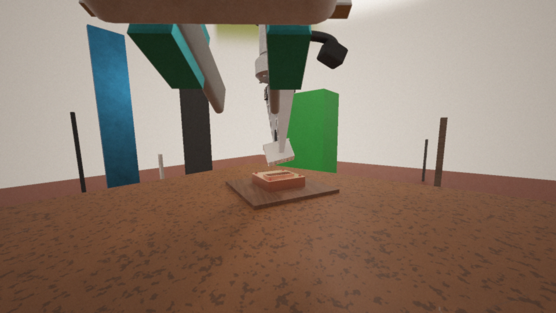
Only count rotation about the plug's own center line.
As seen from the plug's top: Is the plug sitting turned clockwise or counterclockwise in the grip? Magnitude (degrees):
Clockwise, 4°
